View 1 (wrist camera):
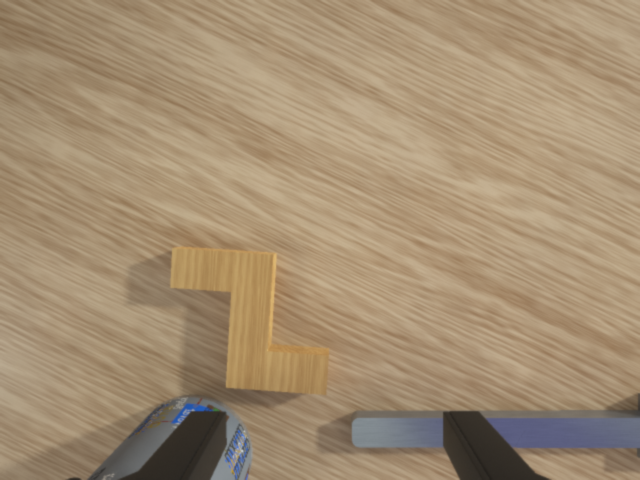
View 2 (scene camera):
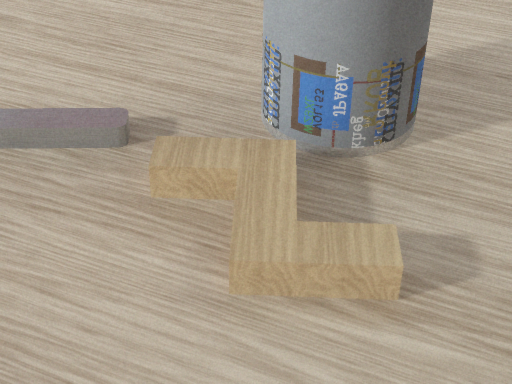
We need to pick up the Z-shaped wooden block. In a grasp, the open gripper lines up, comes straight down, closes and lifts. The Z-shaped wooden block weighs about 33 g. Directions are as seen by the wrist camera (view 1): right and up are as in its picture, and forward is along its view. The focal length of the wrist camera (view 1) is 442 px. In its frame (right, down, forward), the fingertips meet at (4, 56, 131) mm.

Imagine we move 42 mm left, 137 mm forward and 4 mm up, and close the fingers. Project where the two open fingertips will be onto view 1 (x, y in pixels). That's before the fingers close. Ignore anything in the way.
(204, 325) and (309, 324)

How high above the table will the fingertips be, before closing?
5 mm

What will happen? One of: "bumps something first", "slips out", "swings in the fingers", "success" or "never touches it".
success

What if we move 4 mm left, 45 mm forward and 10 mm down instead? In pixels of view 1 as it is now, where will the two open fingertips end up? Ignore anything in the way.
(241, 405) and (401, 405)

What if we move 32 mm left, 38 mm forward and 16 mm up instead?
(164, 345) and (331, 345)
